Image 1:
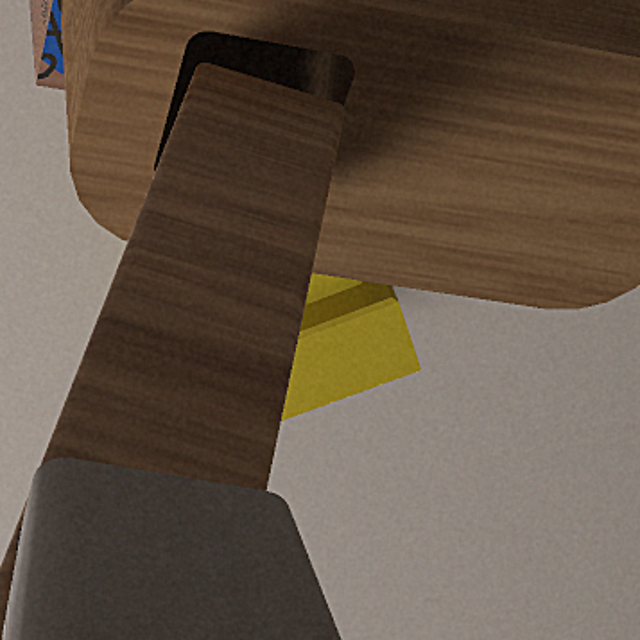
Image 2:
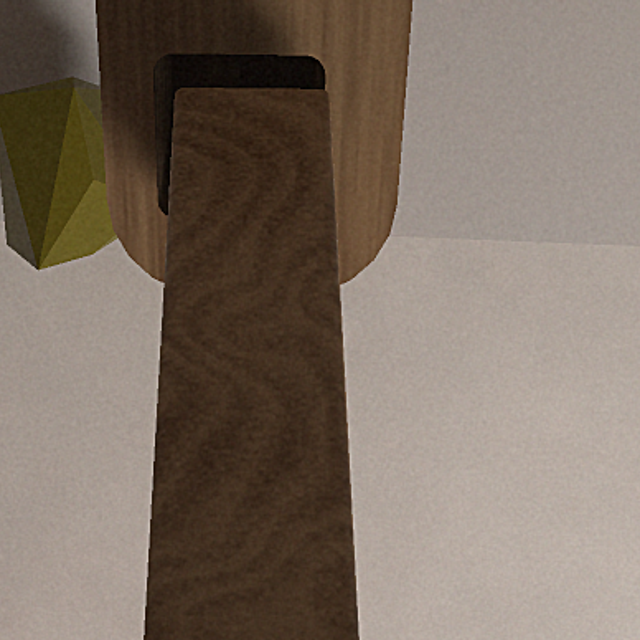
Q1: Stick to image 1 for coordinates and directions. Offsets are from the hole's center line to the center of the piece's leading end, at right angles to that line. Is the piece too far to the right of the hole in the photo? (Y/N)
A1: N
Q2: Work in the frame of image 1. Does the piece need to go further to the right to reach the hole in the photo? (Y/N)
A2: Y
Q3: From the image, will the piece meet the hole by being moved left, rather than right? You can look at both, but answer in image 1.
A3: No
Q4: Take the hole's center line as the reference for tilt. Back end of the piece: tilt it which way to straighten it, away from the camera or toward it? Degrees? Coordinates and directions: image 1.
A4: Away from the camera, 7°
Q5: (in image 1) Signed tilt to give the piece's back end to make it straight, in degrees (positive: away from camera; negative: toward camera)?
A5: +7°
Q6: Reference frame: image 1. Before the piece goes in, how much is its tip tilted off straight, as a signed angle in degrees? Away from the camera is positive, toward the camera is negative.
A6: +7°
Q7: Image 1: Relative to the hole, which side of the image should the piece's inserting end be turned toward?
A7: Left
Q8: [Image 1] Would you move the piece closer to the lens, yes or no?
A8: Yes
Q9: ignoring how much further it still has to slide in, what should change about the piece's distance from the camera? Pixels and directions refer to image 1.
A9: make it closer
